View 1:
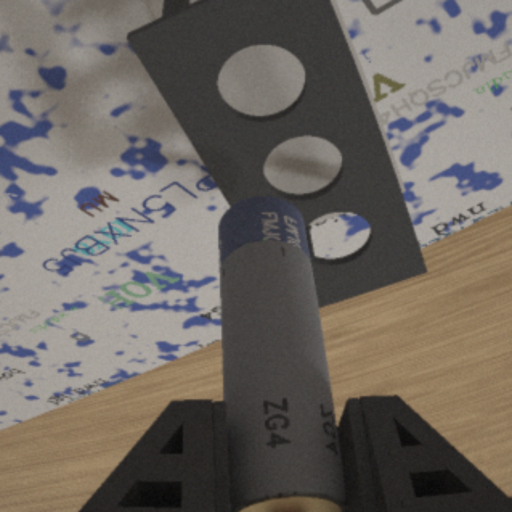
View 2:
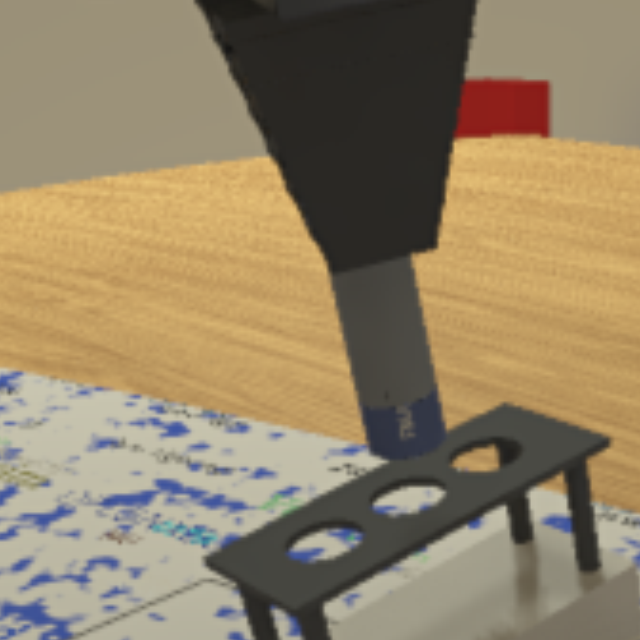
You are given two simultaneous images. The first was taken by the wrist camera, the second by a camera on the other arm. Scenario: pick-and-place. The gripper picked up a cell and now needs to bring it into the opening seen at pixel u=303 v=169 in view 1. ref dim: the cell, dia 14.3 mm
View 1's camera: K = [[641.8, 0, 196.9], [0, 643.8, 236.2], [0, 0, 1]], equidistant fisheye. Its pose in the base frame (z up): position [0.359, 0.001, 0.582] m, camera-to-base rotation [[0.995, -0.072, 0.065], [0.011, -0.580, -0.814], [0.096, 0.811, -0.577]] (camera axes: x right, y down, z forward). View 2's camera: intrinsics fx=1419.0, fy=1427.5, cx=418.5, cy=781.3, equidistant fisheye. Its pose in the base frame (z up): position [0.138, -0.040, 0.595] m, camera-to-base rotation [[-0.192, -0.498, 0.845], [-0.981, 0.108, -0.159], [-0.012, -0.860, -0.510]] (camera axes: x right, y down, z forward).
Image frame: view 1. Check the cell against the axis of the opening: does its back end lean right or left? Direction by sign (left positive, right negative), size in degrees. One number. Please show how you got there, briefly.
Tip at [261, 227]
30 mm back along its center line: [276, 379]
If it were straight, that would be at [276, 379]
The difference has a component of 0.0 px left
At about 7.45 px/mm, that's 0.0 / 7.45 = 0.0 mm
Its back end leans asin(0.0 / 30) = 0° that way
=> 0

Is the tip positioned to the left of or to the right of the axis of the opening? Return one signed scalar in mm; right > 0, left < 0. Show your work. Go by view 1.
Tip at [261, 227], opening at [303, 169]
Gap along the axis ≈ 14.4 mm
Pushed straight in, it lands at [255, 174]
Its miss has a component of 48.8 px left
Scale that way ≈ 5.47 px/mm
Offset = 48.8 / 5.47 = 8.9 mm
=> -8.9
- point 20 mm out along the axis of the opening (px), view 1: [319, 246]
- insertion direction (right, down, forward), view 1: [0.00, -0.69, 0.73]
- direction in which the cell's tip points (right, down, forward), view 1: [0.00, -0.69, 0.73]
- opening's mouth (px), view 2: [407, 495]
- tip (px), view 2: [408, 443]
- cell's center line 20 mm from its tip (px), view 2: [386, 340]
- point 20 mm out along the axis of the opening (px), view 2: [386, 399]
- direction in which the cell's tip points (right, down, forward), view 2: [0.18, 0.77, 0.61]
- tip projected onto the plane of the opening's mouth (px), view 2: [422, 513]
